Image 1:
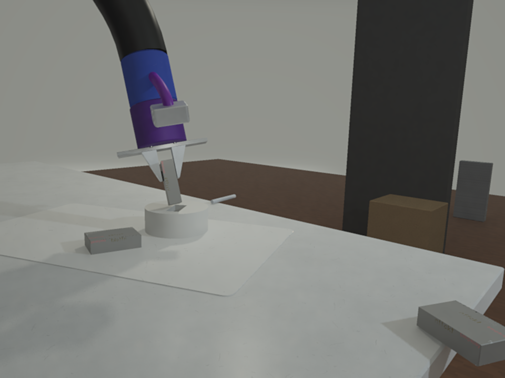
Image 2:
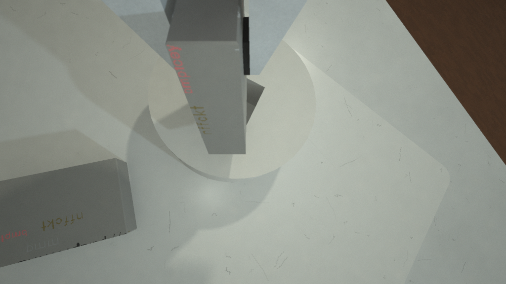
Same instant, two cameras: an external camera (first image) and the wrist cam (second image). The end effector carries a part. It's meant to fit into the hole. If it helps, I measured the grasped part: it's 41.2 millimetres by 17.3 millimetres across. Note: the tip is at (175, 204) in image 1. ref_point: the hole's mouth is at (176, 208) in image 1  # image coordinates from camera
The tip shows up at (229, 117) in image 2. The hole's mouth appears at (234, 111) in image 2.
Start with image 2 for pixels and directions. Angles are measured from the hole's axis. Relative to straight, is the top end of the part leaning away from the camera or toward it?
It leans 13 degrees away from the camera.

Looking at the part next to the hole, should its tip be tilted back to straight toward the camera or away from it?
Its tip should be tilted back away from the camera.

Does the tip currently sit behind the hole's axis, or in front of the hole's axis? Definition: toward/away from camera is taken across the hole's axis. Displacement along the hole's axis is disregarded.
in front

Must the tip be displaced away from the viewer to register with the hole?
yes

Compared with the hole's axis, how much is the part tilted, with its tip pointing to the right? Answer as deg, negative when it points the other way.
13

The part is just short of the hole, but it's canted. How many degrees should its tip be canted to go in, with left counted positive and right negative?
+13°

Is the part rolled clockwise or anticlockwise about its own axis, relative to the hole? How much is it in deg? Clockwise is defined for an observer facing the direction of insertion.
anticlockwise, 23 degrees

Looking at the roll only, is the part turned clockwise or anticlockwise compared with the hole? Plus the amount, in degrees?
anticlockwise, 23 degrees

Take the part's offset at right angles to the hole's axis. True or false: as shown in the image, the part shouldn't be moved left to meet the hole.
True

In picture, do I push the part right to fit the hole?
Yes
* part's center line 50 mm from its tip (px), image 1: (168, 170)
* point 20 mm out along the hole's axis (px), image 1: (176, 194)
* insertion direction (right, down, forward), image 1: [-0.03, 0.98, 0.18]
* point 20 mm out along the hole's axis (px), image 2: (238, 96)
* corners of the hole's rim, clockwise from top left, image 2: (236, 72), (265, 87), (233, 152), (201, 137)
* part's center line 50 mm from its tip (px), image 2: (215, 32)
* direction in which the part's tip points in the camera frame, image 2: [0.00, 0.46, 0.89]
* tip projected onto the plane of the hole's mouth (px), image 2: (228, 122)
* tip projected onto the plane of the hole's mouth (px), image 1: (175, 209)
